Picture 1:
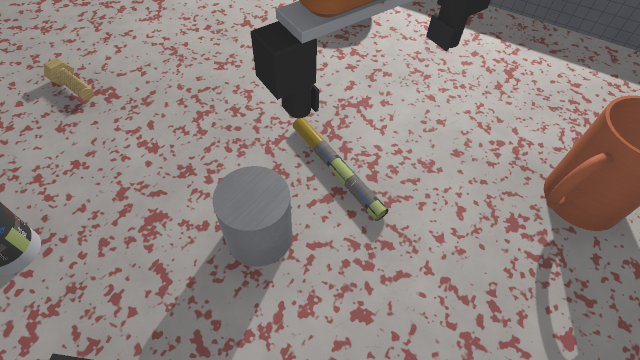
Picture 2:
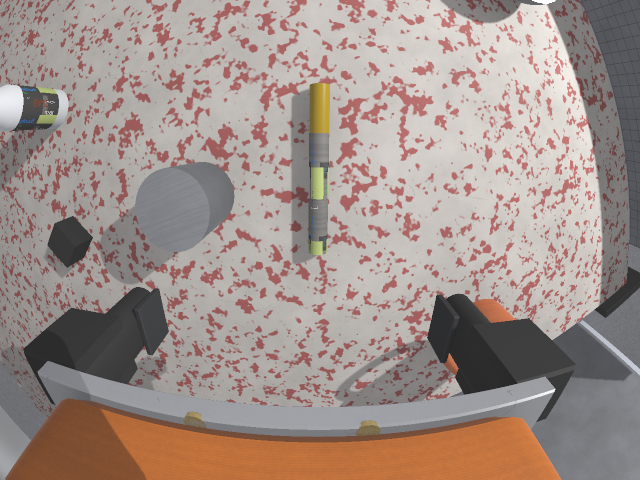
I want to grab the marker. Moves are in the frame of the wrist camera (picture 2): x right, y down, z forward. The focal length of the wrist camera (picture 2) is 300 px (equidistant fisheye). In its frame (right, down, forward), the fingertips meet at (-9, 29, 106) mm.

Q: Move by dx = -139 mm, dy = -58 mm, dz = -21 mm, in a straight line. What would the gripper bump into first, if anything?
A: Nothing

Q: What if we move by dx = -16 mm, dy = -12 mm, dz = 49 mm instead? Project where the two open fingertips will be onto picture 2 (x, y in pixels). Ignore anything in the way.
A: (181, 267) and (370, 272)

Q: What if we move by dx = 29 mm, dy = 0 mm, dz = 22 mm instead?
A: (246, 303) and (468, 301)

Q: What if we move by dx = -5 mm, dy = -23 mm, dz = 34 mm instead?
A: (186, 249) and (398, 253)

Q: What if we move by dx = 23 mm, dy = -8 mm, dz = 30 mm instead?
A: (238, 282) and (454, 283)
